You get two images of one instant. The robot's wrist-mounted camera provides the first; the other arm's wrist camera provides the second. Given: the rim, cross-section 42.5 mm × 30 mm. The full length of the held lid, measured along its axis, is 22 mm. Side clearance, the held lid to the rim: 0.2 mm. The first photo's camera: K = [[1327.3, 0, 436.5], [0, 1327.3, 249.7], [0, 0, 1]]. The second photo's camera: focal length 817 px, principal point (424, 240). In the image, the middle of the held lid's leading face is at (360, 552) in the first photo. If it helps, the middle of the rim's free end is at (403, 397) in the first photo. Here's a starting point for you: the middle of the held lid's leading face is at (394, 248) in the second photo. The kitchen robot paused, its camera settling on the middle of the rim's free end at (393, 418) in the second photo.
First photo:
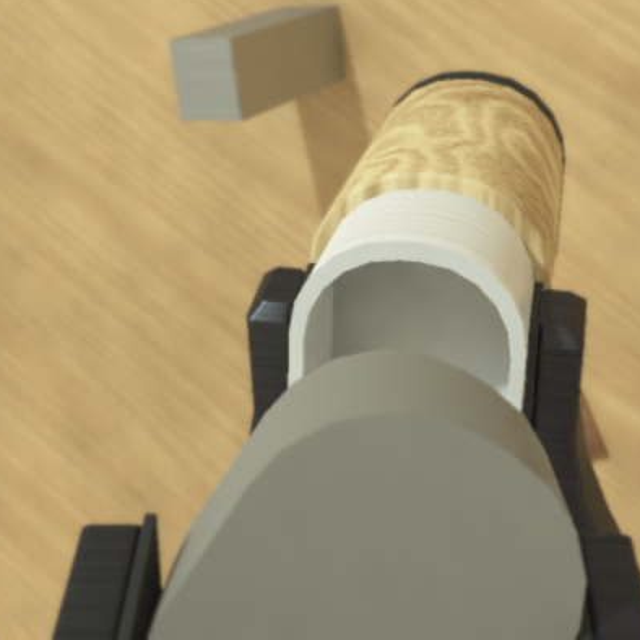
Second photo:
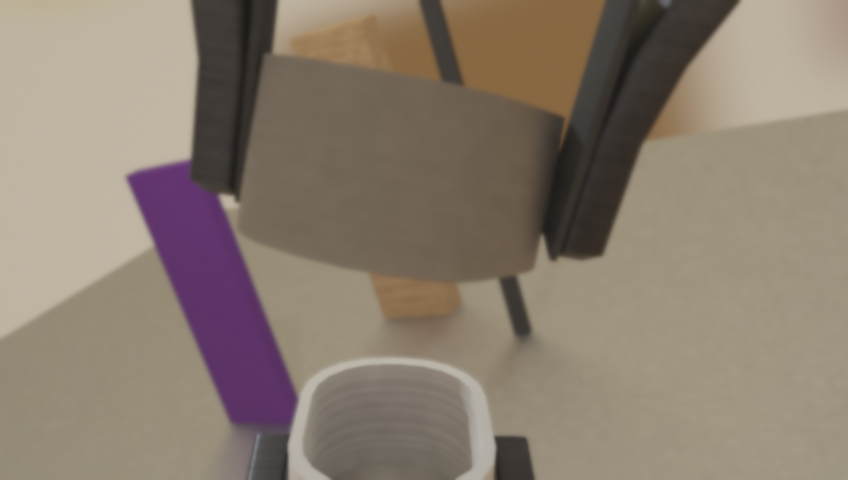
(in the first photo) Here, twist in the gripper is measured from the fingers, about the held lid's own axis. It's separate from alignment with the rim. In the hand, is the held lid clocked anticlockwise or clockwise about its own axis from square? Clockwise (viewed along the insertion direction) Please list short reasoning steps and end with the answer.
Across its leading end, its midline runs from (226, 472) to (489, 629)
Square in the fingers, that would run from (202, 549) to (515, 555)
So it's rolled about 31° clockwise
So: Clockwise
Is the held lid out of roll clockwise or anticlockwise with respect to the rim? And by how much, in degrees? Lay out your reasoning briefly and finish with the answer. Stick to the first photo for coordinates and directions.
Across its leading end, its midline runs from (226, 472) to (489, 629)
Matched to the rim, that would run from (202, 546) to (515, 557)
So it's rolled about 30° clockwise
So: 30 deg clockwise
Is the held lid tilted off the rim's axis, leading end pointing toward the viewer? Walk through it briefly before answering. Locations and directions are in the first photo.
Leading end at (360, 552)
10 mm back along its center line: (359, 592)
If it were straight, that would be at (343, 606)
The difference has a component of 16.4 px toward the viewer
At about 8.26 px/mm, that's 16.4 / 8.26 = 2.0 mm
Its back end leans asin(2.0 / 10) = 12° that way, so its leading end points away from the viewer
So: No
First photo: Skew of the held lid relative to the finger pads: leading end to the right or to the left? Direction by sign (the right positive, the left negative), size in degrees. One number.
0
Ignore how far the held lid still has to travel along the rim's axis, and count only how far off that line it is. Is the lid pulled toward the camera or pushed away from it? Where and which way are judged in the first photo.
pushed
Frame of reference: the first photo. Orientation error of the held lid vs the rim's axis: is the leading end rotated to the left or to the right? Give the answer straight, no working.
Left
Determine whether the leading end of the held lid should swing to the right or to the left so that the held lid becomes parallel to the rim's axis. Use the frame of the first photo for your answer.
Right
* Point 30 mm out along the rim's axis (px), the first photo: (363, 522)
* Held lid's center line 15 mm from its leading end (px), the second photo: (414, 140)
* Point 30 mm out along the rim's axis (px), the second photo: (397, 231)
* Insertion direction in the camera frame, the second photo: [-0.03, 0.95, 0.30]
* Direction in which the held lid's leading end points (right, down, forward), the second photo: [-0.19, 0.97, 0.13]
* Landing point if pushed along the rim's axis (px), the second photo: (389, 433)
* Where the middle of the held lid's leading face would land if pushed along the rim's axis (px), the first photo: (398, 428)
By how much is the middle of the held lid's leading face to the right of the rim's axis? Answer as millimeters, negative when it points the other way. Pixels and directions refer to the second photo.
-0.4
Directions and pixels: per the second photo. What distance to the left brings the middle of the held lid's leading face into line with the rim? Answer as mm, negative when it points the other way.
-0.4
